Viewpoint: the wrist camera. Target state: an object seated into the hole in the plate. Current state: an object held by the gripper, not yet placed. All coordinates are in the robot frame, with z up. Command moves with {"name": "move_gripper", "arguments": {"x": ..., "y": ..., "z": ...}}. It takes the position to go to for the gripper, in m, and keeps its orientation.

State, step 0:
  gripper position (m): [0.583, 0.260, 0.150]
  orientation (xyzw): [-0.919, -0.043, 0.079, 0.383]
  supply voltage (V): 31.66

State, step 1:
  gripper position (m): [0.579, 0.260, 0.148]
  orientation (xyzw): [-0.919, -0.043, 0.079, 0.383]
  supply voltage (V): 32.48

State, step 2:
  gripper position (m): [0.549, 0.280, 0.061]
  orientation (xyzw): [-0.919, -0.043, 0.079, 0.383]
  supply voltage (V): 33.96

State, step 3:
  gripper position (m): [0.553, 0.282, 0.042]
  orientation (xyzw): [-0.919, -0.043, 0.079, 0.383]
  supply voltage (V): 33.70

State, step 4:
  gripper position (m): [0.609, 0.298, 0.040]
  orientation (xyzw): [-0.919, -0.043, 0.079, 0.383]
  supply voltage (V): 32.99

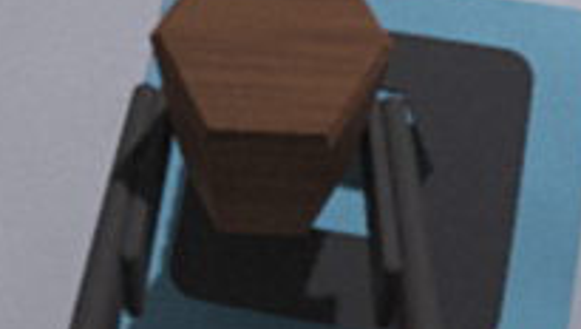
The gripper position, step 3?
[0.553, 0.282, 0.042]
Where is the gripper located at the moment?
[0.609, 0.298, 0.040]
